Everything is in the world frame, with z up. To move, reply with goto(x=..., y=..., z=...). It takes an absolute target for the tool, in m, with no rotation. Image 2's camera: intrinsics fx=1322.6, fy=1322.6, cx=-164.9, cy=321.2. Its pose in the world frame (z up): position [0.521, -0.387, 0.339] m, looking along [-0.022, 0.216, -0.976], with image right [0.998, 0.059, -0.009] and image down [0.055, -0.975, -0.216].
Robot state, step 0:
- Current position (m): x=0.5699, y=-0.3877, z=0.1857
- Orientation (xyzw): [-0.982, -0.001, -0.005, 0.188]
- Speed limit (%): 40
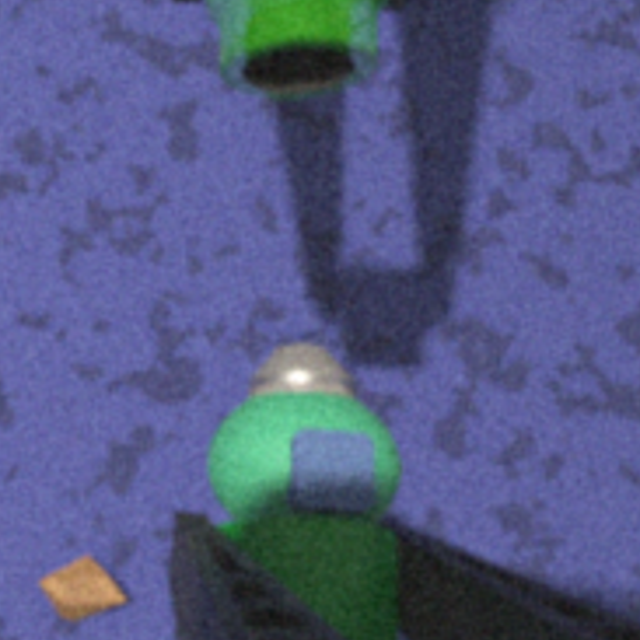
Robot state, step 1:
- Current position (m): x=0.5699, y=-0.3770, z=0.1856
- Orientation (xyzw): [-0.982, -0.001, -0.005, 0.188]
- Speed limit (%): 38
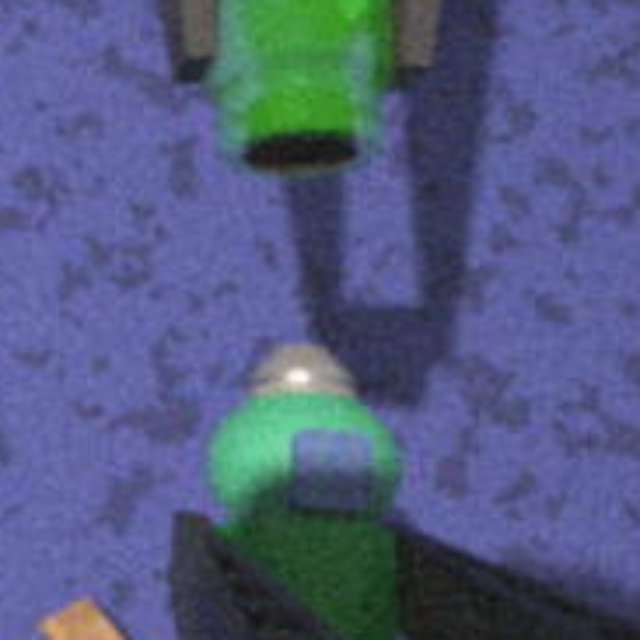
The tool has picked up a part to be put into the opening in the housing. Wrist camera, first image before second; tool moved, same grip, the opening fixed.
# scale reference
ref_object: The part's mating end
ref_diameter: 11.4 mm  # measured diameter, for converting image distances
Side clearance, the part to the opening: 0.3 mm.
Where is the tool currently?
x=0.5699, y=-0.3770, z=0.1856
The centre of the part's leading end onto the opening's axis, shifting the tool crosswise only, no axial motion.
goto(x=0.5697, y=-0.3770, z=0.1873)
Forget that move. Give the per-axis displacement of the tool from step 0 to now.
x=0.0000, y=0.0107, z=-0.0001
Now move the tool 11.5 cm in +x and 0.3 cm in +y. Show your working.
Now at x=0.5699, y=-0.3770, z=0.1856
Move by x=0.1150, y=0.0030, z=0.0000
x: 0.5699 + 0.1150 = 0.6849
y: -0.3770 + 0.0030 = -0.3740
z: 0.1856 + 0.0000 = 0.1856
Answer: goto(x=0.6849, y=-0.3740, z=0.1856)
